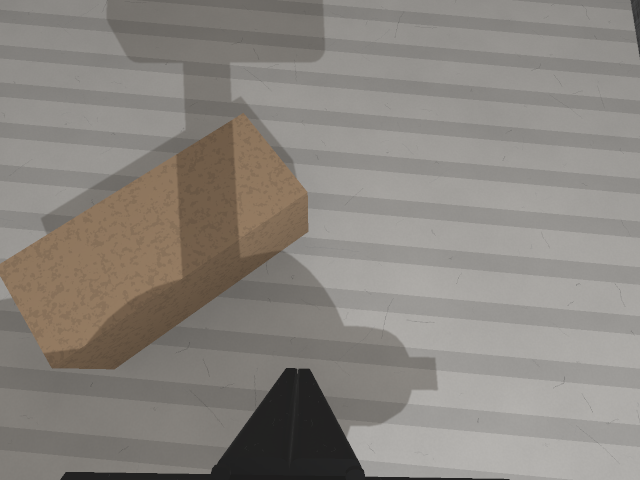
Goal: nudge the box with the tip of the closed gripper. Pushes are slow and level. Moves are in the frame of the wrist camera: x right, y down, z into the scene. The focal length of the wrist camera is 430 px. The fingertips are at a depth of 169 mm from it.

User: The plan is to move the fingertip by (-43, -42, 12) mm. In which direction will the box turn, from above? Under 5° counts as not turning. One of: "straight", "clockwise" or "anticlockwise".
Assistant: straight

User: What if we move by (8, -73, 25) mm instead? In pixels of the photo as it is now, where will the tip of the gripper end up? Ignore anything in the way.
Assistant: (317, 195)

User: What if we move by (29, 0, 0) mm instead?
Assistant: (371, 375)

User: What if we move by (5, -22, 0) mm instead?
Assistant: (309, 320)
